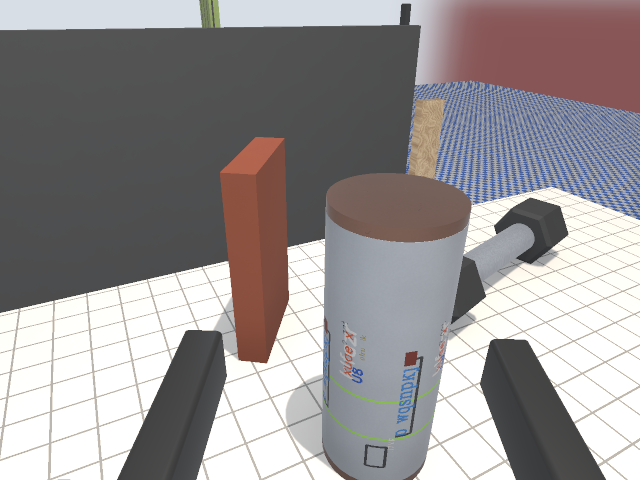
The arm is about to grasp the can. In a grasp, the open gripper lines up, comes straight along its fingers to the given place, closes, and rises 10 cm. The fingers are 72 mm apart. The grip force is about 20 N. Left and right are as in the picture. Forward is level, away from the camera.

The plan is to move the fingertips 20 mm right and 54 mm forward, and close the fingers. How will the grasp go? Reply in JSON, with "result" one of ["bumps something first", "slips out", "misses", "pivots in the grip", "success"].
{"result": "success"}

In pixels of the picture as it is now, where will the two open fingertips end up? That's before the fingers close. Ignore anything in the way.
(303, 256) and (490, 261)

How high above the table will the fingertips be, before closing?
110 mm

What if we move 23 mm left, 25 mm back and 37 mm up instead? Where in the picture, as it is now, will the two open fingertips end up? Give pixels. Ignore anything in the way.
(63, 295) and (437, 305)

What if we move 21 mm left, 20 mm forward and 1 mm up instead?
(172, 305) and (398, 312)

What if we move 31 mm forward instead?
(242, 290) and (453, 296)

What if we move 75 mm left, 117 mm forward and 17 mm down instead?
(127, 224) and (262, 227)

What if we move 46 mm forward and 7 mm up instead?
(247, 250) and (445, 254)

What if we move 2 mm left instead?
(219, 351) and (476, 359)
